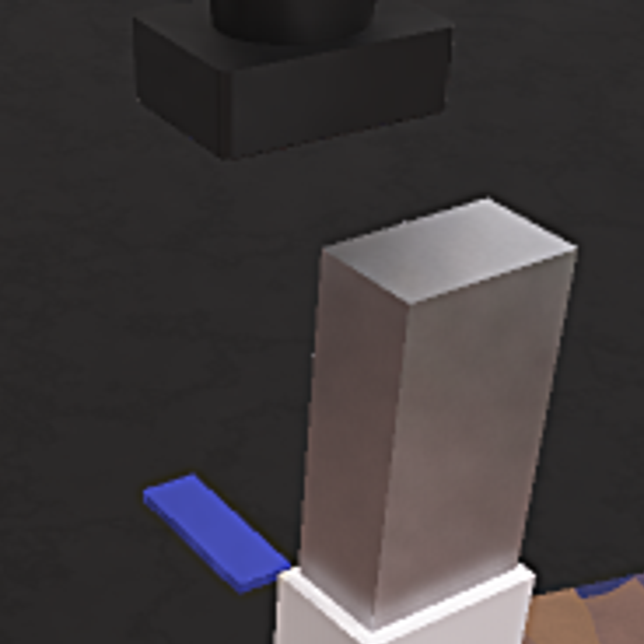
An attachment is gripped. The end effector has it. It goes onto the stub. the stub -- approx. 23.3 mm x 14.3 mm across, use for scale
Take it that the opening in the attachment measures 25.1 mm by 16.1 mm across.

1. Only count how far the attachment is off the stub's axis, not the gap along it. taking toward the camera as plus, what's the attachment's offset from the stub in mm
-33.9 mm

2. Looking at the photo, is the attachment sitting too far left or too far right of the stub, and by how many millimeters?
Too far left, 19.3 mm

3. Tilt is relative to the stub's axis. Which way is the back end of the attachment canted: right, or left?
It's canted left.

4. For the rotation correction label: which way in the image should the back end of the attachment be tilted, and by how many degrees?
Right, 2°

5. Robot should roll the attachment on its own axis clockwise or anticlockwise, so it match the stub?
anticlockwise

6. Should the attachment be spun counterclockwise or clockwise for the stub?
Counterclockwise

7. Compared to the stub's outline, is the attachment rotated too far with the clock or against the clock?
with
